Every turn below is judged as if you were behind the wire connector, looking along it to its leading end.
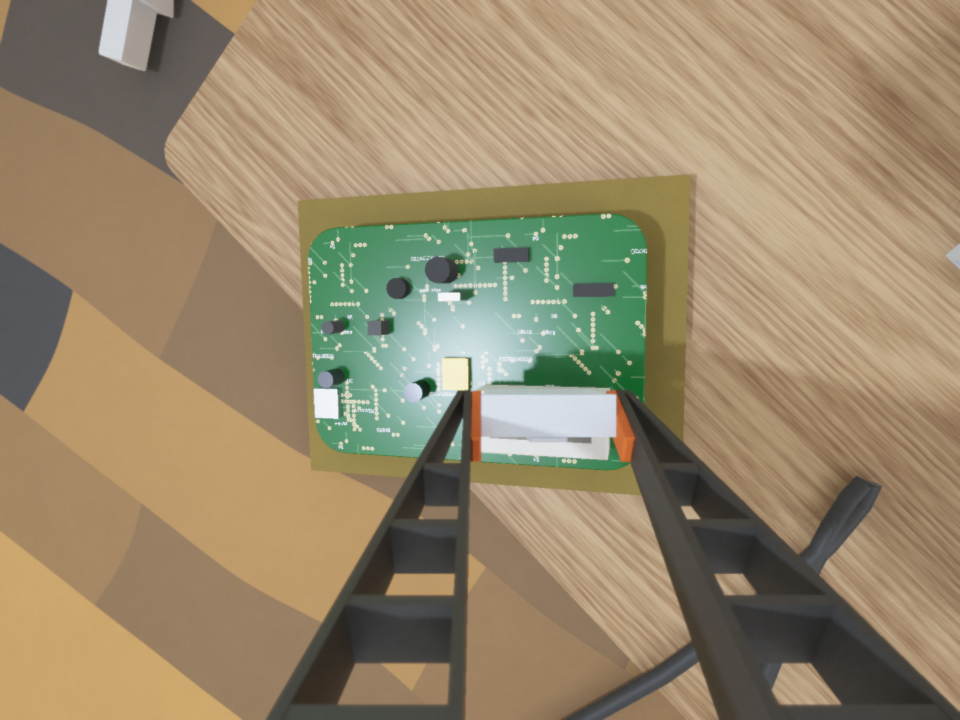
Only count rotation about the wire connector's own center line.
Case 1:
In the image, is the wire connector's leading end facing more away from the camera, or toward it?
Away
